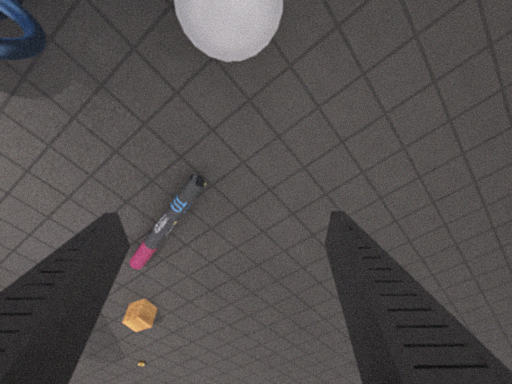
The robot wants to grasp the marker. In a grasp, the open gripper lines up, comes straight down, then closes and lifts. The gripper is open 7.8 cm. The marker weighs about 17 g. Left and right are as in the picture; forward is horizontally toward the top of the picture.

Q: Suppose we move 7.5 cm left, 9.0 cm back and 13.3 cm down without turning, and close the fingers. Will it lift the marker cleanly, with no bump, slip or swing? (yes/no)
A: yes

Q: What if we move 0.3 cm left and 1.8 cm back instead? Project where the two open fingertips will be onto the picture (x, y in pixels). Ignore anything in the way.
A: (130, 261) and (315, 260)

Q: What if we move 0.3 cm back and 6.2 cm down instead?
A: (166, 158) and (302, 158)
